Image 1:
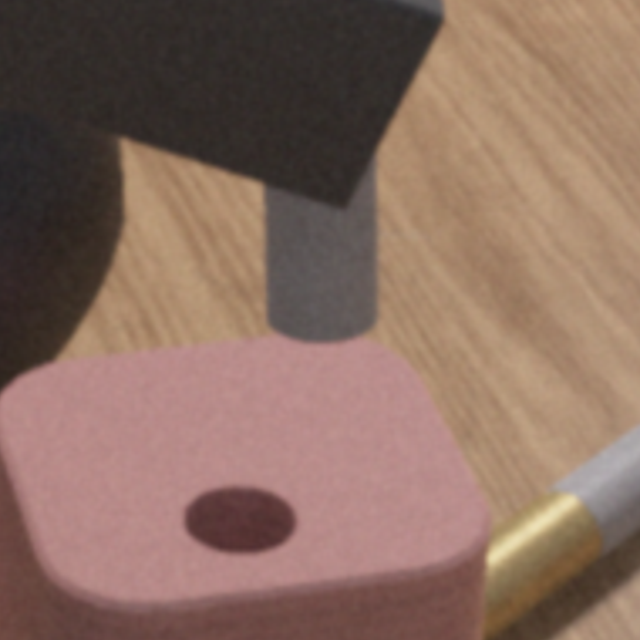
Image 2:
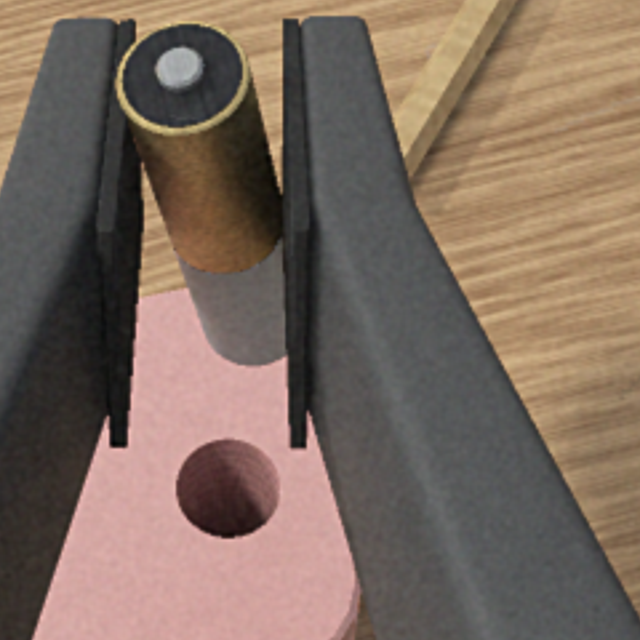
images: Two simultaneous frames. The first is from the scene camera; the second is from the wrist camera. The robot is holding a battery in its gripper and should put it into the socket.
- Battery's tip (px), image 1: (322, 321)
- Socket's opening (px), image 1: (240, 519)
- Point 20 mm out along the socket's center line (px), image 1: (247, 349)
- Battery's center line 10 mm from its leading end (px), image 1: (321, 223)
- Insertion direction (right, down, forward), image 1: [-0.05, 0.86, 0.52]
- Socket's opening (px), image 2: (228, 487)
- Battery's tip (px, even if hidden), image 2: (255, 318)
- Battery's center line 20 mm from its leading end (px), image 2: (226, 221)
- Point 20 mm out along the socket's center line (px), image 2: (225, 404)
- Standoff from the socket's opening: 25.2 mm
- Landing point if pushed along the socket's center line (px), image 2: (255, 429)
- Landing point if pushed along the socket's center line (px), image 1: (309, 538)
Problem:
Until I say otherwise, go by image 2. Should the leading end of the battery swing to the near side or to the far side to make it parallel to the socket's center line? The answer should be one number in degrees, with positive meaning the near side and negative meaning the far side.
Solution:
+3
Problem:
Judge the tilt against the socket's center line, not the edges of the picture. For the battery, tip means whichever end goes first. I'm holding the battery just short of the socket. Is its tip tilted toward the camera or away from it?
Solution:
Away from the camera.
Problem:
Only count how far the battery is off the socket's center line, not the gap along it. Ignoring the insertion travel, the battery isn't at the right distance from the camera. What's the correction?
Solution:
Bring it closer to the camera.
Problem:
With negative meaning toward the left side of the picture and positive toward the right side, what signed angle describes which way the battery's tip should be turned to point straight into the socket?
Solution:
-8°
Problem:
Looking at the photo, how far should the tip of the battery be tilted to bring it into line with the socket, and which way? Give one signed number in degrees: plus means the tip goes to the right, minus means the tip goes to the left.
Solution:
-8°
